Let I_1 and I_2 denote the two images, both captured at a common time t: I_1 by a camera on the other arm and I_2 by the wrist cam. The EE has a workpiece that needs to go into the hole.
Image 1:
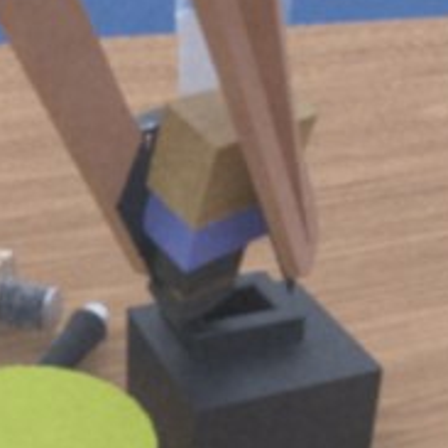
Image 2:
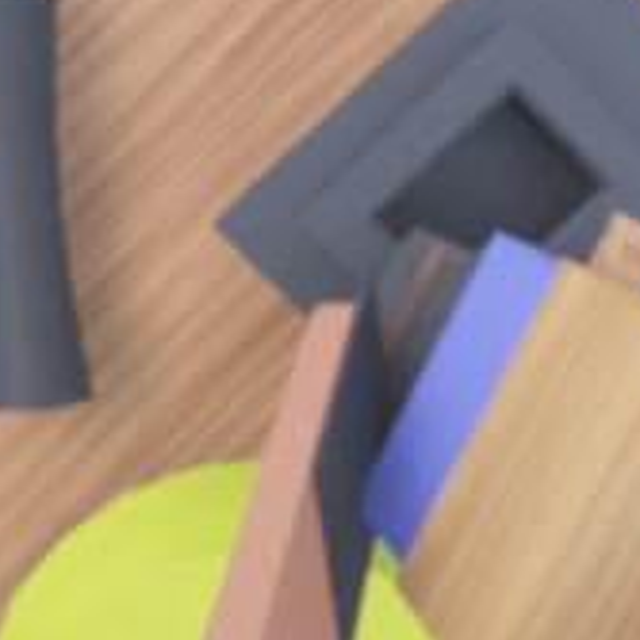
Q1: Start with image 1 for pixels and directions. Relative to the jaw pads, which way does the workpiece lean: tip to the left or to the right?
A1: left
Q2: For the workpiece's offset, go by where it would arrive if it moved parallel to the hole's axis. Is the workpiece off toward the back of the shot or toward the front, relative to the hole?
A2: Toward the front
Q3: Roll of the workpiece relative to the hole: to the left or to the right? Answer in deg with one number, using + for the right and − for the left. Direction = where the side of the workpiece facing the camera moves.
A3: 20
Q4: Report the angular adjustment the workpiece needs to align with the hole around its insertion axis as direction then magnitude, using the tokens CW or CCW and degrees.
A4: CW 20
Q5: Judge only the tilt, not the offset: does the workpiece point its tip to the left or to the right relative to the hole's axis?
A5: left
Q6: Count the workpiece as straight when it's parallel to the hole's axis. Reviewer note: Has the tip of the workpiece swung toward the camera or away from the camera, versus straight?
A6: The tip has swung 15° away from the camera.
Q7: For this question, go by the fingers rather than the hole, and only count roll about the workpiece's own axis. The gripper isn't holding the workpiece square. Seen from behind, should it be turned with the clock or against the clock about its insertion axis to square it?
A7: It should be turned against the clock.
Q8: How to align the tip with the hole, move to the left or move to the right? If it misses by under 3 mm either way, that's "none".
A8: right
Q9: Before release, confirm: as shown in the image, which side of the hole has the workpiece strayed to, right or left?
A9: Left
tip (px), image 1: (184, 306)
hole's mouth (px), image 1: (232, 300)
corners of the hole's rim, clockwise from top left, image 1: (187, 293), (254, 282), (277, 307), (208, 320)
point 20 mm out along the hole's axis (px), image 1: (236, 237)
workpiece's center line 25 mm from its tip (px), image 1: (204, 241)
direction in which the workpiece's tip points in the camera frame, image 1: [-0.25, 0.70, 0.67]
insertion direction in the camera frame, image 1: [-0.06, 0.88, 0.47]
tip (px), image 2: (407, 312)
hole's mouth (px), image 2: (492, 203)
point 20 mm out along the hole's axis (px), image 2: (513, 214)
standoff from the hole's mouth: 2.0 mm
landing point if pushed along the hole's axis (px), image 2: (406, 310)
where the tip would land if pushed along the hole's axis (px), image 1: (184, 313)
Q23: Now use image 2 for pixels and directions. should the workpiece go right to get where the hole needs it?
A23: yes
